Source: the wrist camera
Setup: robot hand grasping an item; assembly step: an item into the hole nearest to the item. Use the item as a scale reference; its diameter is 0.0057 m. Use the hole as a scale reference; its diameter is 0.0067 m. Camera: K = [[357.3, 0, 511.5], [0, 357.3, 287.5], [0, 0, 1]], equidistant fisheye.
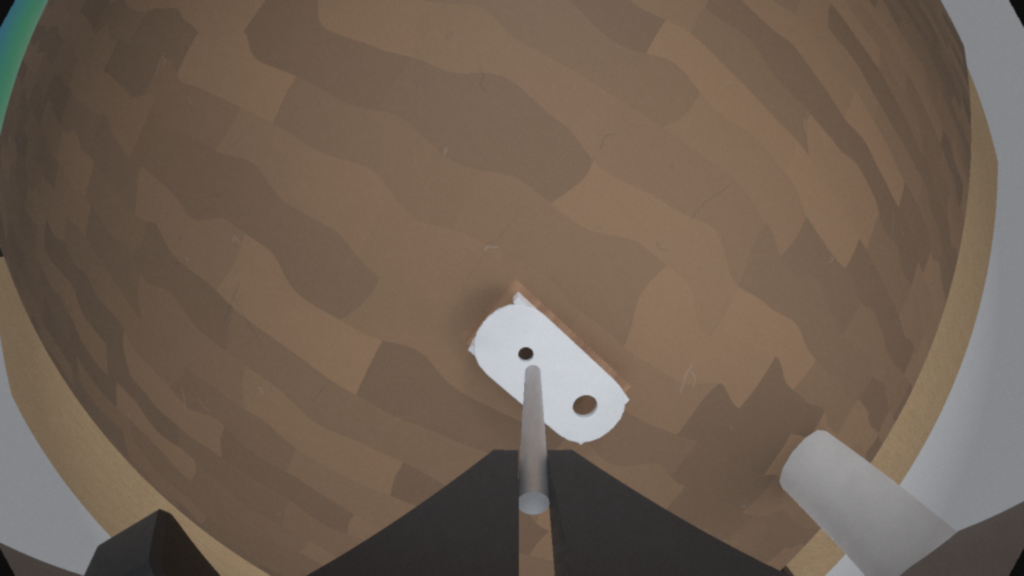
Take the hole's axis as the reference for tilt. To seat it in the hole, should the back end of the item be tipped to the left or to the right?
right

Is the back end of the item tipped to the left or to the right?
left

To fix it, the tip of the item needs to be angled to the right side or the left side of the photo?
It needs to be angled to the left side.

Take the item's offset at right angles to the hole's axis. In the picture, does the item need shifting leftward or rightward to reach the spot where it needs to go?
It needs shifting leftward.

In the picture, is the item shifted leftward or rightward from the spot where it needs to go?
It's shifted rightward.

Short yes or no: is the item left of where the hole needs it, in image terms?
No
